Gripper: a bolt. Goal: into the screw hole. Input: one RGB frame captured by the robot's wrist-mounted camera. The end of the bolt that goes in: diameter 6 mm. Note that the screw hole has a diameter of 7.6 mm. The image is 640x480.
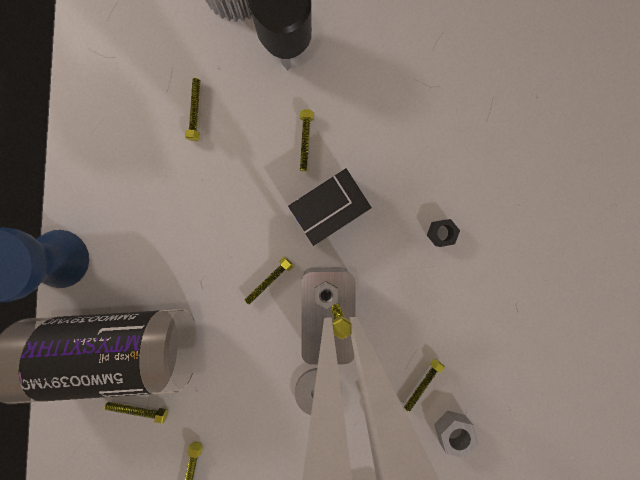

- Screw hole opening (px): (326, 295)
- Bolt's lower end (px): (335, 308)
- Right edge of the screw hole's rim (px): (331, 295)
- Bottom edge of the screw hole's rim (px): (326, 301)
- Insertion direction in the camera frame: [-0.03, -0.02, 1.00]
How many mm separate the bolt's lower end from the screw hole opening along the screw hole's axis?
Hard to tell from nearly end-on: roughly 0 to 15 mm. A look from the side would help.
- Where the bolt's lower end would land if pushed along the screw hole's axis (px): (334, 304)
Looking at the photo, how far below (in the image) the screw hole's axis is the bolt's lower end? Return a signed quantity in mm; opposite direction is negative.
6
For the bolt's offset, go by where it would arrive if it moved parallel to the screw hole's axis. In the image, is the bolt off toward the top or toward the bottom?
Bottom
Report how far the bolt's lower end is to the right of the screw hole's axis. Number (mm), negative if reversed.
6
